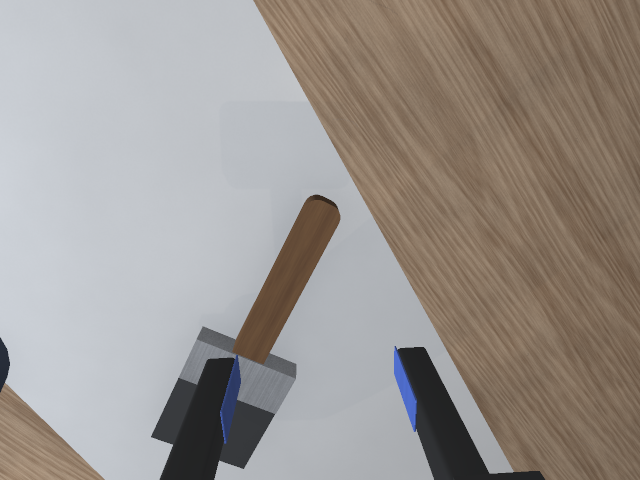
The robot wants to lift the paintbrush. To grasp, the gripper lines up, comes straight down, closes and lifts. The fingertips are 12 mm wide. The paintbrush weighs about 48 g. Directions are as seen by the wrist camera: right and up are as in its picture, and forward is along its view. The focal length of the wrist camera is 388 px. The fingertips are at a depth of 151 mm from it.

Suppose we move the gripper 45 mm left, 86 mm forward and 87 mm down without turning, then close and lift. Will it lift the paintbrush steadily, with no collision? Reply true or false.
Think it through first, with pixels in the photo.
Open fingertips: (195, 465) and (294, 459)
Their height above the table: 5 mm
Way in: clear.
The fingers overlap it by 7 mm from their tips.
They meet a corner or a slope.
That's too steep for friction to hold.
Answer: false

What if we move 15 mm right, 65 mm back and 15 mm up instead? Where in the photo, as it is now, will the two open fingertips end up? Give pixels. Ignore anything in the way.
(248, 395) and (518, 379)

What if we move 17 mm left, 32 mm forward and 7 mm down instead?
(216, 361) and (344, 354)
